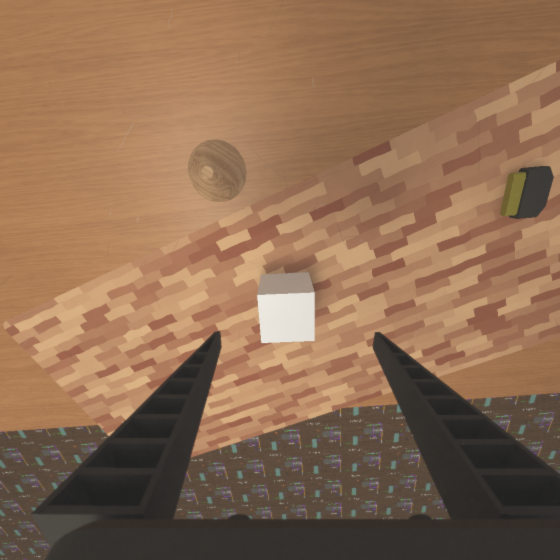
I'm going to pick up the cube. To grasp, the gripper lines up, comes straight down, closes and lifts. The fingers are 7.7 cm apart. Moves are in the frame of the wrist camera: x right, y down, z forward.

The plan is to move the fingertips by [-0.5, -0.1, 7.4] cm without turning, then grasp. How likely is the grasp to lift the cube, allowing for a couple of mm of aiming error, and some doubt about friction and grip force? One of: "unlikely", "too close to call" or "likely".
too close to call

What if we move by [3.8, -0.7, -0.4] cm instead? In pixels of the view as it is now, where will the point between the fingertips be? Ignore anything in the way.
[374, 328]

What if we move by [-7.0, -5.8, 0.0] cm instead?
[159, 224]

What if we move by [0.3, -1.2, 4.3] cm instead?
[297, 307]

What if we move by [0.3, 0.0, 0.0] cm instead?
[304, 339]

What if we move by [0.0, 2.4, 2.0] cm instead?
[295, 373]

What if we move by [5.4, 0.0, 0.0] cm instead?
[403, 339]

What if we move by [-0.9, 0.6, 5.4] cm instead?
[279, 330]

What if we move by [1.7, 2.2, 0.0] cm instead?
[330, 382]
